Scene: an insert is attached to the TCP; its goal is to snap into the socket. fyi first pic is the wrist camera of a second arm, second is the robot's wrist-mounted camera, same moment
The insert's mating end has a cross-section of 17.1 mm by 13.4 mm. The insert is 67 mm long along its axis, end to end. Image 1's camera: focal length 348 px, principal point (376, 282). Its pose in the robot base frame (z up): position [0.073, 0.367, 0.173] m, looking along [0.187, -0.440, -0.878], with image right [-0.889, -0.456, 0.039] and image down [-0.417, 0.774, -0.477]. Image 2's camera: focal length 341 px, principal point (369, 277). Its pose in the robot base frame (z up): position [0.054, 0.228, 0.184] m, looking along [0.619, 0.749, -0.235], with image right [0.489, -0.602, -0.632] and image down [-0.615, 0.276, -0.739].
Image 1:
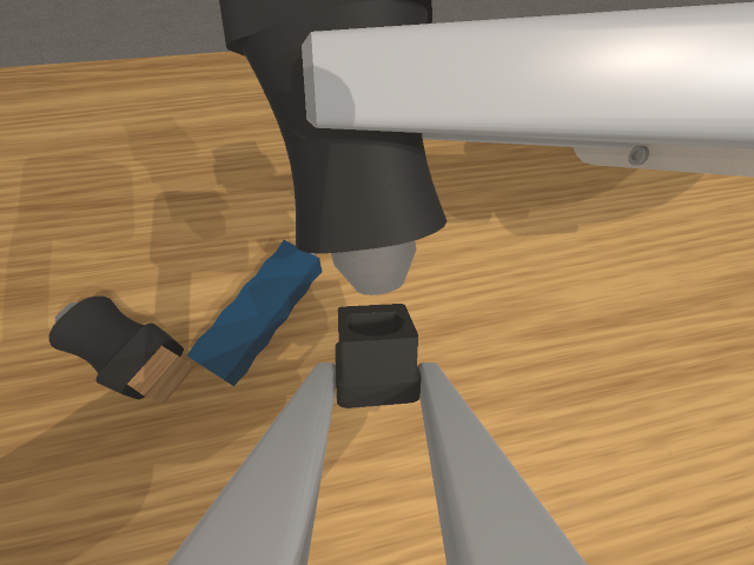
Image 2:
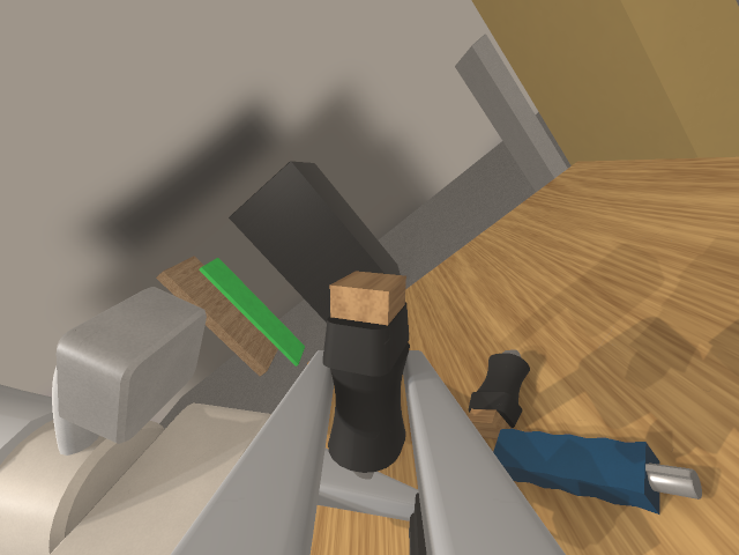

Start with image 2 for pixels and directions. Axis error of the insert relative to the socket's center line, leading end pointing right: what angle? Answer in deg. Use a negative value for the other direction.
1
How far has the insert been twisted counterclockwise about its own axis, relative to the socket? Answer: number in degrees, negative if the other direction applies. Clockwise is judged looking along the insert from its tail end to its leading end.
-16
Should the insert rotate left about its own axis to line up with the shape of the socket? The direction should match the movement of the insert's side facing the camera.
no
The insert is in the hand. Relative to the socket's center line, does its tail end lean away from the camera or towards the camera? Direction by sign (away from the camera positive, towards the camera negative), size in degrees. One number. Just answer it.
10
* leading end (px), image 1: (379, 284)
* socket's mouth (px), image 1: (375, 320)
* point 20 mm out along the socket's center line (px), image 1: (374, 261)
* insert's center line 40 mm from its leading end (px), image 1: (340, 66)
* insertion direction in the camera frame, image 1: [0.00, 0.93, 0.37]
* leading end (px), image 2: (367, 466)
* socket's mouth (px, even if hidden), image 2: (449, 525)
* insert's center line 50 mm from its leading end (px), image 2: (369, 332)
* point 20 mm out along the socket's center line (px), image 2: (455, 488)
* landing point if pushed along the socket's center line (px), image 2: (367, 513)
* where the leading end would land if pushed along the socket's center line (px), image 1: (379, 380)
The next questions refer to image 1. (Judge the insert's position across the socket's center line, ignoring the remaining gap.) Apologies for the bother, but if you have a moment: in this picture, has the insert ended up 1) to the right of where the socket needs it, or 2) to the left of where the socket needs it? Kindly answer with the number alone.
1
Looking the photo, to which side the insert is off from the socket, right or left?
Right
